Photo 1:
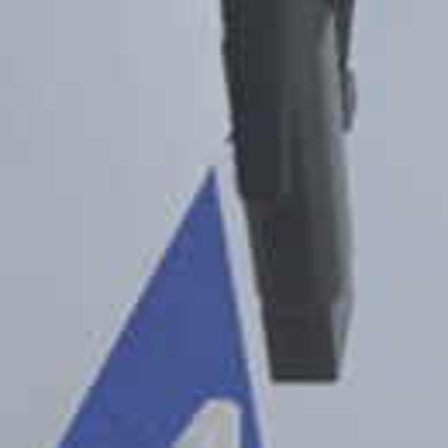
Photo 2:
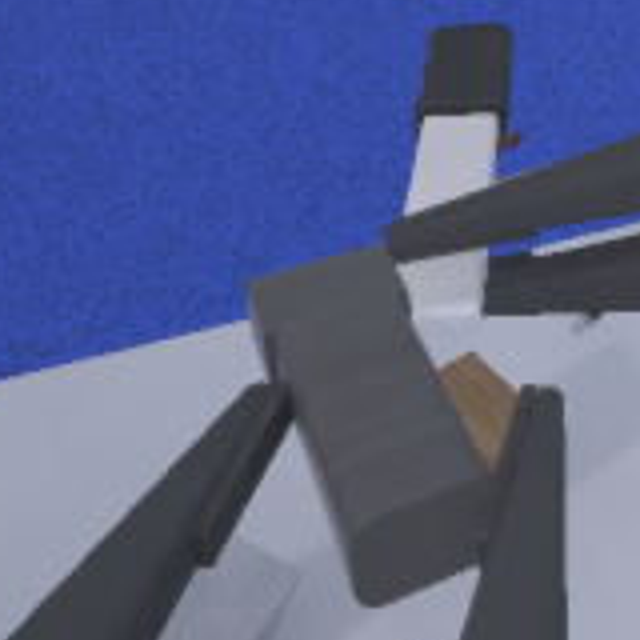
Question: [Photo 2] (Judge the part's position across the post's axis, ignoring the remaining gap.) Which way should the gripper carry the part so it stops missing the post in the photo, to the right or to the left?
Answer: It should carry it to the right.
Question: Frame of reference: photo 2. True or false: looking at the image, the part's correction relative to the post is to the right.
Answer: True
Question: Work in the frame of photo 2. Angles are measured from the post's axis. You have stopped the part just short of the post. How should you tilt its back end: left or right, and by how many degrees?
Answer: Left, 21°
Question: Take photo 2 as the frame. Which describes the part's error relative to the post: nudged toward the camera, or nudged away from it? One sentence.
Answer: It's nudged toward the camera.
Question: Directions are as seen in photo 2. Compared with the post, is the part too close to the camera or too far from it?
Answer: Too close
